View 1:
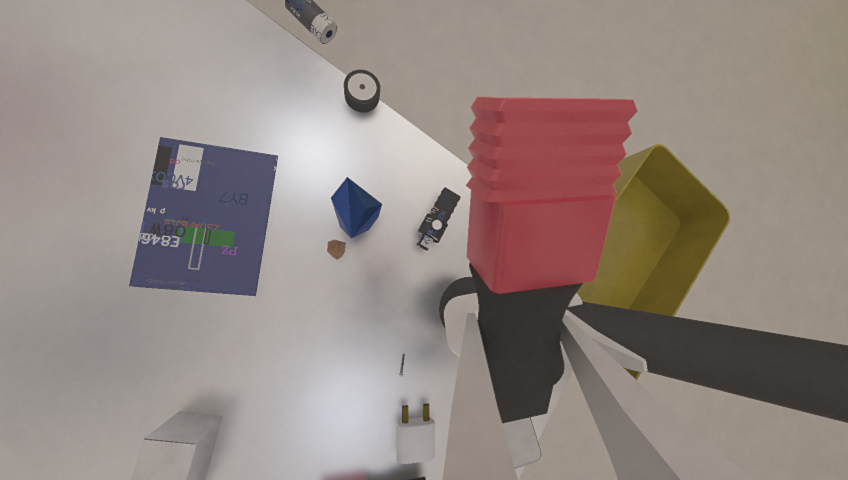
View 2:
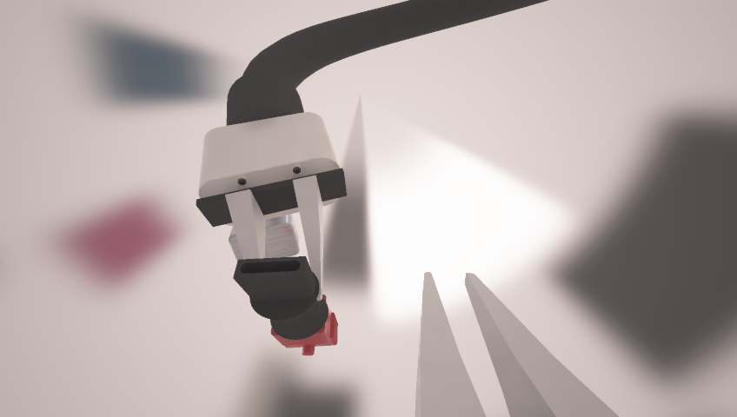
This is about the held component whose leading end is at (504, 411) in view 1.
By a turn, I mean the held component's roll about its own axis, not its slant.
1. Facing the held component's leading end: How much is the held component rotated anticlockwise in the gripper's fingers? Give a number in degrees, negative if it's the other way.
-14
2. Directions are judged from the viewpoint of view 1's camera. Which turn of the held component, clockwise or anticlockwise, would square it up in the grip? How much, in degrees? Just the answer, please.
14° clockwise
